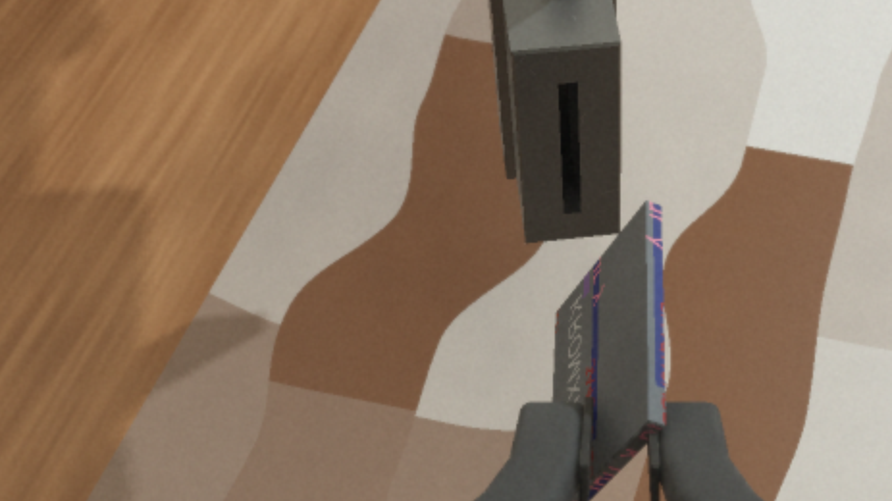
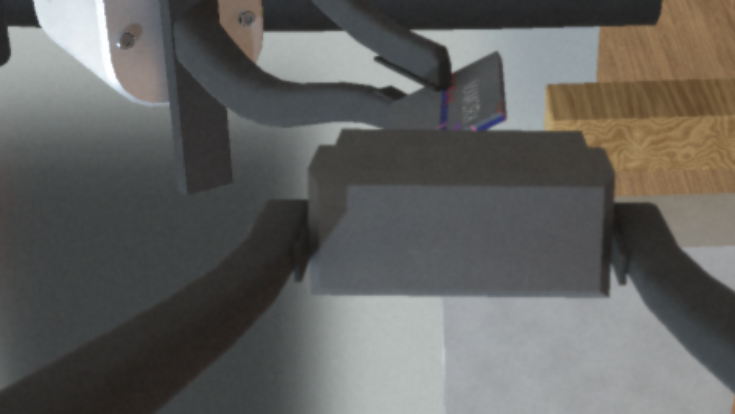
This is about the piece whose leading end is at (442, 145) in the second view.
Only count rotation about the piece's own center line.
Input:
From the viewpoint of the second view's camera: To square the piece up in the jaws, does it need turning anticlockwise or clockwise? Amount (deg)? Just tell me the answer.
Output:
28° clockwise
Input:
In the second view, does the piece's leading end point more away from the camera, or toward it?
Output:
Toward
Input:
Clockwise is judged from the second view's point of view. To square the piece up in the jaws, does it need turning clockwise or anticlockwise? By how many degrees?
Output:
28° clockwise
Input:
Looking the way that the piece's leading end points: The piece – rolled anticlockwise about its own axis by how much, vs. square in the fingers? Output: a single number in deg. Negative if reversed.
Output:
-28
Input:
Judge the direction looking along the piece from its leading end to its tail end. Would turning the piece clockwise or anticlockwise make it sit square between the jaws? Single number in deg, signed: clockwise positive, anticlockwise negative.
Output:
+28
